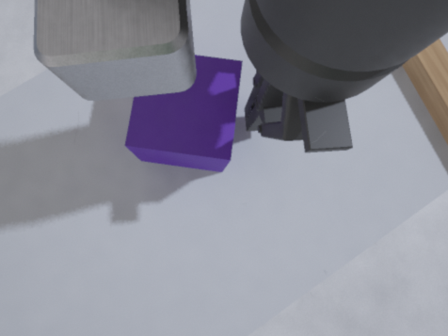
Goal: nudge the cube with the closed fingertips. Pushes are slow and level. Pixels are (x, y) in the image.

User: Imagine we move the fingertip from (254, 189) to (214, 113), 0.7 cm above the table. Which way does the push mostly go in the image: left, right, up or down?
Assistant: up

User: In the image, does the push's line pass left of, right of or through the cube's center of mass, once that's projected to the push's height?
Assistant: Right of it

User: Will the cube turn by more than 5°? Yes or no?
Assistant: Yes
